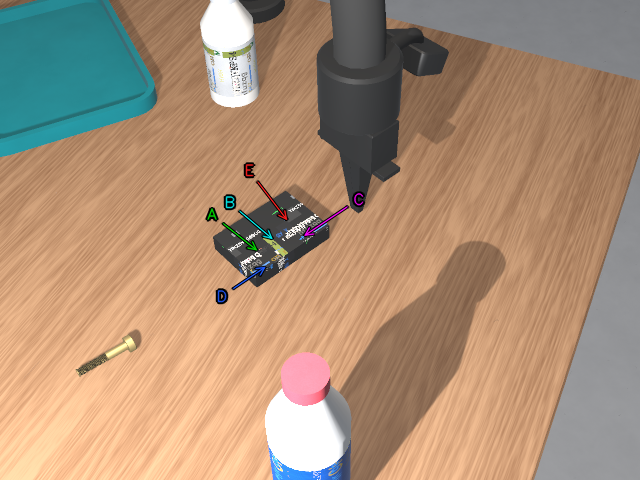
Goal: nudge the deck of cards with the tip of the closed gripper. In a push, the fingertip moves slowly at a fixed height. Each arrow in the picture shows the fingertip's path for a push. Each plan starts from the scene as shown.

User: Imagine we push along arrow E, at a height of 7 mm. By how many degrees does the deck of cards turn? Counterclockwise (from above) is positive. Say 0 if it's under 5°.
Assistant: -20

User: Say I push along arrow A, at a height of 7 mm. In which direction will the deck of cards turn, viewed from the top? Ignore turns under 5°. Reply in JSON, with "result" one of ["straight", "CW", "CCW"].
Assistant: {"result": "CCW"}

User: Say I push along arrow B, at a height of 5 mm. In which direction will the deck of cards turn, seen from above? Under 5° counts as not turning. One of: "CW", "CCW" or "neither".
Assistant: neither
